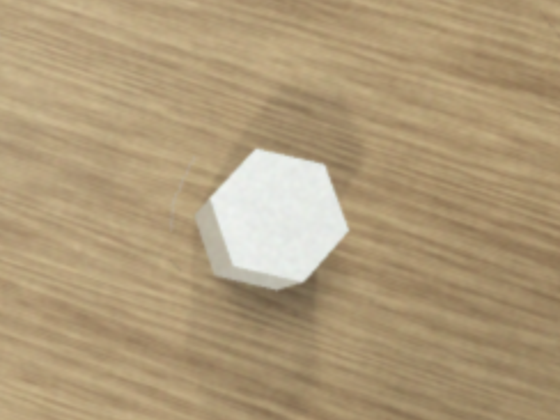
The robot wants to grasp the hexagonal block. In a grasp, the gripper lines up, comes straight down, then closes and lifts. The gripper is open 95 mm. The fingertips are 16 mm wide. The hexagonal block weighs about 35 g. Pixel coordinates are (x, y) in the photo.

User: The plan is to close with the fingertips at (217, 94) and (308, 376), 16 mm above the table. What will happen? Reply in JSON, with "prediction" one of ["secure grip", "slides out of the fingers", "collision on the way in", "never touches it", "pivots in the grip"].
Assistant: {"prediction": "secure grip"}
